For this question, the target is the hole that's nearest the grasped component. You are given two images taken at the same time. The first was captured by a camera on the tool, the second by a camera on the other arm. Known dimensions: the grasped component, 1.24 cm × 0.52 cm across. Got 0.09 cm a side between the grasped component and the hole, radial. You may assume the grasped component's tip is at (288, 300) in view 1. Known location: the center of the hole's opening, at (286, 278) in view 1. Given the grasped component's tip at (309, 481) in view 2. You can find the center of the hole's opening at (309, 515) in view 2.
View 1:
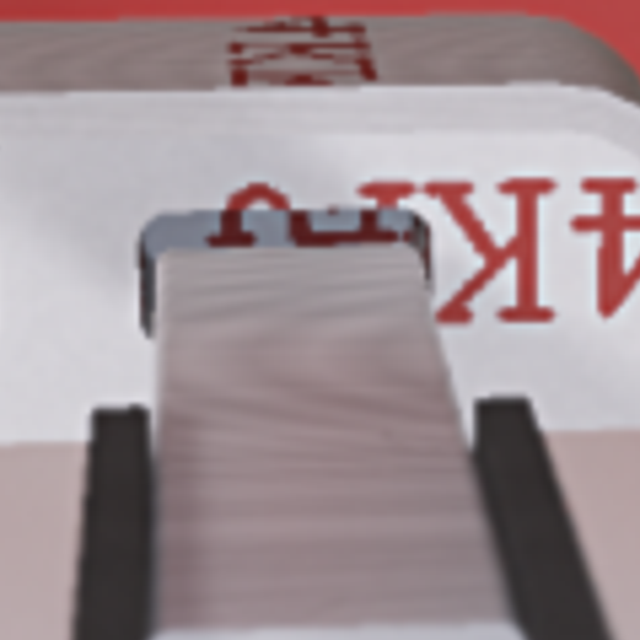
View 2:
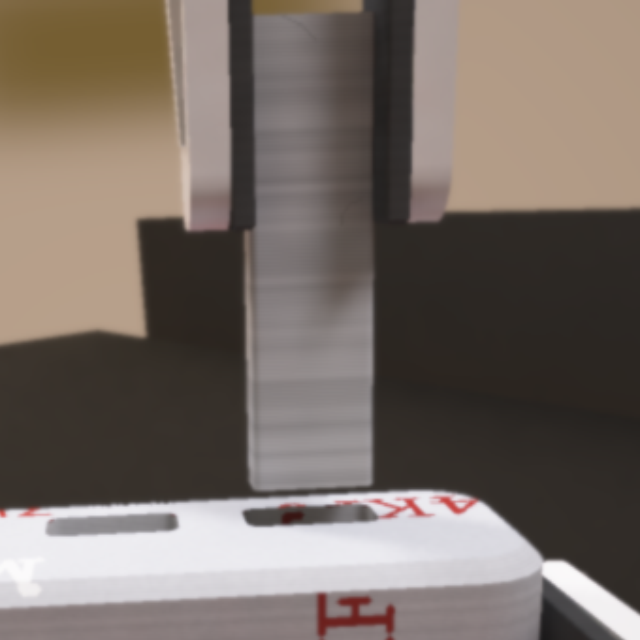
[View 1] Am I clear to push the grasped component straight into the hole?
Yes. It's lined up and straight, so slide it straight in.
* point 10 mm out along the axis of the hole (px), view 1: (293, 340)
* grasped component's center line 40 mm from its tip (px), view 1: (327, 626)
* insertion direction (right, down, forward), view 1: [-0.05, -0.21, 0.98]
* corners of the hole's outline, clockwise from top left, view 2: (239, 508), (367, 502), (382, 521), (247, 527)
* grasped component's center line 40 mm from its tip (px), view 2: (307, 88)
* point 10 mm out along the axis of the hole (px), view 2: (309, 423)
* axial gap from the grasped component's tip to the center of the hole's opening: 4 mm
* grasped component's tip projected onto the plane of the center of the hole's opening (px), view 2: (309, 515)
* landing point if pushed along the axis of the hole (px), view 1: (286, 278)
